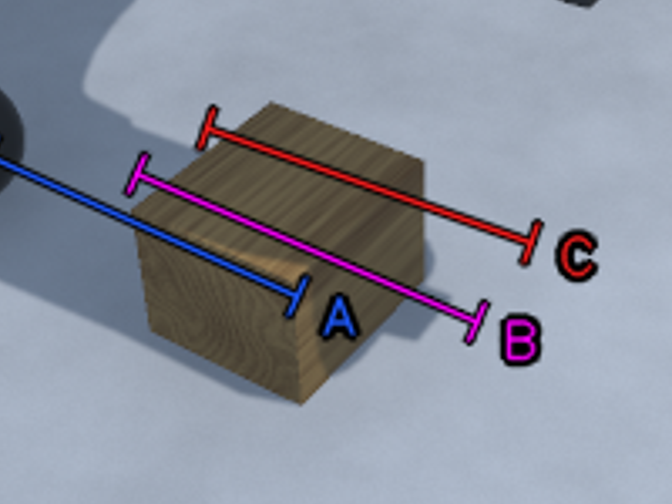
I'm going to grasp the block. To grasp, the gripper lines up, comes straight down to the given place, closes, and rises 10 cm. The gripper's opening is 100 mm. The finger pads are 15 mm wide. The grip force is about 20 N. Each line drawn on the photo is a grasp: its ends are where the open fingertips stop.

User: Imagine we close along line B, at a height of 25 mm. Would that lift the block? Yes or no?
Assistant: Yes
